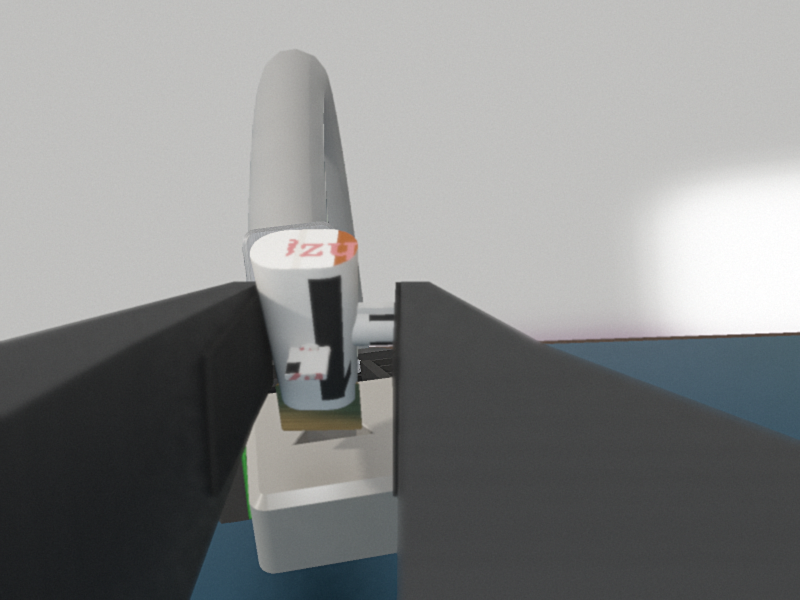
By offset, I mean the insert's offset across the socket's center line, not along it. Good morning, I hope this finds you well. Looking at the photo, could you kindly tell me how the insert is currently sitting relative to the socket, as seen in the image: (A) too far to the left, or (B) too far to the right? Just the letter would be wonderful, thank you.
A

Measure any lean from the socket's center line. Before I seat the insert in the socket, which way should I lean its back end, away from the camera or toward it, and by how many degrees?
Away from the camera, by 3 degrees.

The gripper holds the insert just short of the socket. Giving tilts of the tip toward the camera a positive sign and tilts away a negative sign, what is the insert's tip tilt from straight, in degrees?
-3°

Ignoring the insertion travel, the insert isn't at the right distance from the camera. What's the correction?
Move it farther from the camera.

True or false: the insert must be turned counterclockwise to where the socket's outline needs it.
True

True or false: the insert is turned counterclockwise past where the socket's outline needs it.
False

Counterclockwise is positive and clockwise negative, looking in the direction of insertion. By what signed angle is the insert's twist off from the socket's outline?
-12°
